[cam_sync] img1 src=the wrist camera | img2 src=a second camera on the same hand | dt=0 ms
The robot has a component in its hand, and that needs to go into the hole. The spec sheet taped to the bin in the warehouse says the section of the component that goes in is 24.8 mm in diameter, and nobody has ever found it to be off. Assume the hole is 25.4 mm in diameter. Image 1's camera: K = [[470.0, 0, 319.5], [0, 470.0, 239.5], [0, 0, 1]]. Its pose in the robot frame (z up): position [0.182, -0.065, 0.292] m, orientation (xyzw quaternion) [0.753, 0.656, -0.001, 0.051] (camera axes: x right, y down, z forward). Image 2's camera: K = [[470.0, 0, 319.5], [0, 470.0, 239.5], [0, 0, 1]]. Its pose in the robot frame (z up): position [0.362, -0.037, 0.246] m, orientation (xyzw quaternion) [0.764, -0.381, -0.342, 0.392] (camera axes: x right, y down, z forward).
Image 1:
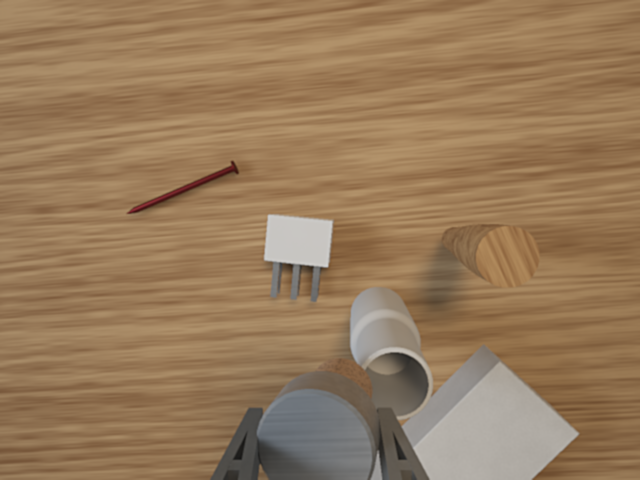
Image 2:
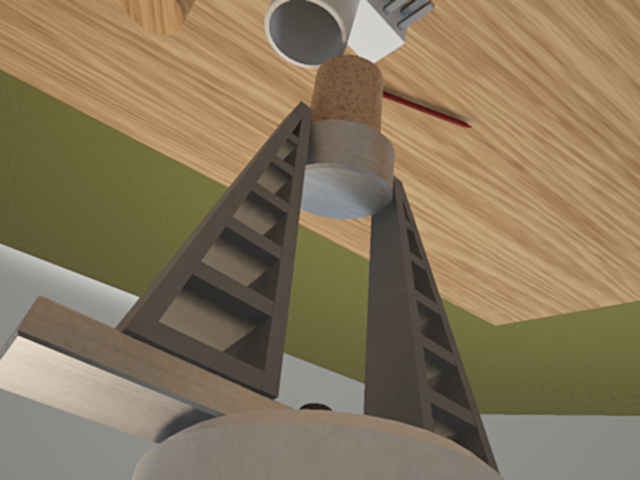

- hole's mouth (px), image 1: x=395, y=384
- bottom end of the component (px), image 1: x=341, y=388
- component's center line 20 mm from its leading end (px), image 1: x=331, y=411
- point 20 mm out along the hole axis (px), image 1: x=400, y=406
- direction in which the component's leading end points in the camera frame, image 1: [0.21, -0.07, 0.98]
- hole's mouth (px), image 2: x=305, y=34
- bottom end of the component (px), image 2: x=349, y=79
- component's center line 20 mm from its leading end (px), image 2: x=344, y=127
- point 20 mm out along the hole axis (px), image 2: x=290, y=76
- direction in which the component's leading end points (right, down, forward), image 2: [0.11, -0.92, 0.39]
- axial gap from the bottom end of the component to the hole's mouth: 4.5 mm
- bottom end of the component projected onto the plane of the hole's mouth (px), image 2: x=351, y=70
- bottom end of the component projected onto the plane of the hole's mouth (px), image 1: x=341, y=384

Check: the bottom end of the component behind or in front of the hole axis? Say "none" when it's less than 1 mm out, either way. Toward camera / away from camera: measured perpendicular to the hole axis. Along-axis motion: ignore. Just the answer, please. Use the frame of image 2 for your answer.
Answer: behind

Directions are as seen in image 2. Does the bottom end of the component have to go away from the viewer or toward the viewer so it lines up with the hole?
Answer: toward

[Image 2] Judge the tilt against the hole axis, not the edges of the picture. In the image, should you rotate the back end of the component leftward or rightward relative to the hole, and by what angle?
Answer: Leftward, 7°

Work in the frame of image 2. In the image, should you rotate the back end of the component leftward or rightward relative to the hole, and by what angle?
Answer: Leftward, 7°

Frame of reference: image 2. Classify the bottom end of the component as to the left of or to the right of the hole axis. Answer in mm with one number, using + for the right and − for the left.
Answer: 18.9

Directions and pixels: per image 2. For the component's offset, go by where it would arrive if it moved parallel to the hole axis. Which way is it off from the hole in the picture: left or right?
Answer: Right

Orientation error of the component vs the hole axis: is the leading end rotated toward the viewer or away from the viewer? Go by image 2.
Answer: toward

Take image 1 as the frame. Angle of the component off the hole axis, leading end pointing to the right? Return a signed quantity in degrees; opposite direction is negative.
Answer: 8

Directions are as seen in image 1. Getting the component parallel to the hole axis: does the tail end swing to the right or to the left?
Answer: right
